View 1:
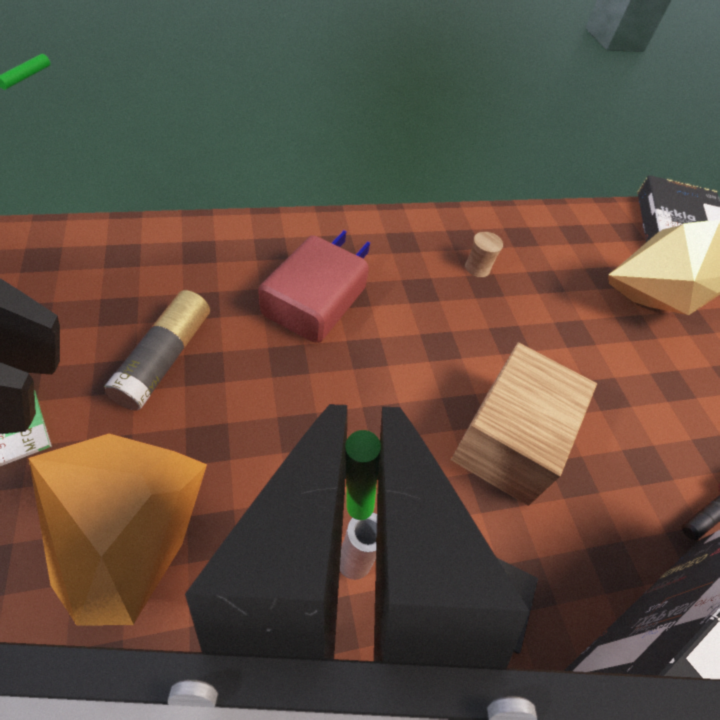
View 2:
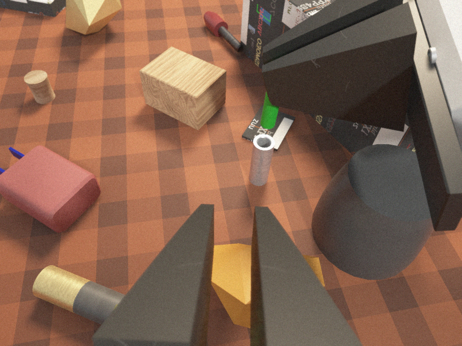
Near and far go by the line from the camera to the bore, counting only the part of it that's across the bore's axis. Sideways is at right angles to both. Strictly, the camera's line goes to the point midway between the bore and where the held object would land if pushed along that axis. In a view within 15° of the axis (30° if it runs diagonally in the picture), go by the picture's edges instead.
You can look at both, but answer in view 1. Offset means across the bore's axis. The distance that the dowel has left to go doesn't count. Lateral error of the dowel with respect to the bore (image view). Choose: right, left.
Left
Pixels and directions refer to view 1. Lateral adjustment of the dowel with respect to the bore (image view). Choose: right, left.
Right
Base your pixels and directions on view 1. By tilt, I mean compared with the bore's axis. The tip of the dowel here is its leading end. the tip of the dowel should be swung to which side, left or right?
left
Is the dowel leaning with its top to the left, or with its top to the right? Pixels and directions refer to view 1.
Top to the left
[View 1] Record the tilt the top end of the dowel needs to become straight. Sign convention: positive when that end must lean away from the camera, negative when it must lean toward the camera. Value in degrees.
3°
